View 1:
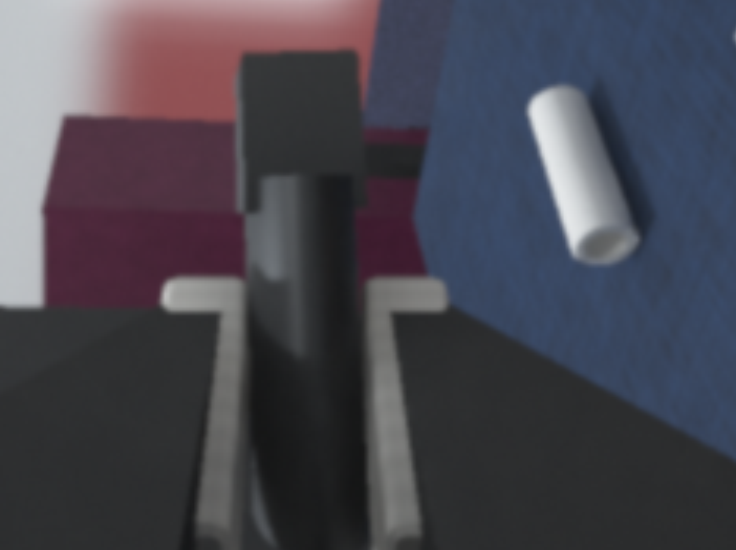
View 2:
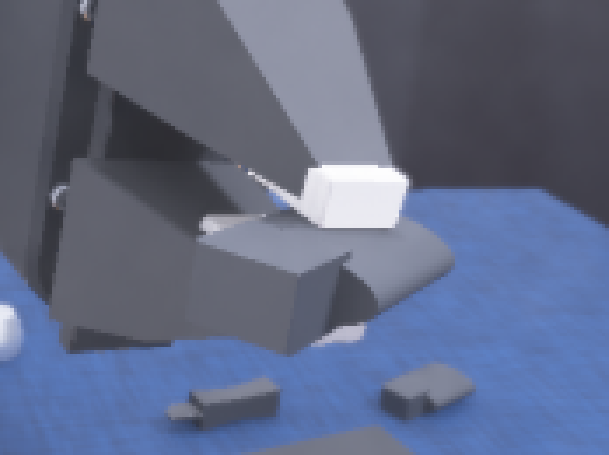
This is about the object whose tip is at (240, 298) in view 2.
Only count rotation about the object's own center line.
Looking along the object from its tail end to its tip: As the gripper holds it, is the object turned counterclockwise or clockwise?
Clockwise
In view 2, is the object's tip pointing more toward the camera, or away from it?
Toward
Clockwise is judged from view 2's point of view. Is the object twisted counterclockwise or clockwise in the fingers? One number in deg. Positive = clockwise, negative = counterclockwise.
-5
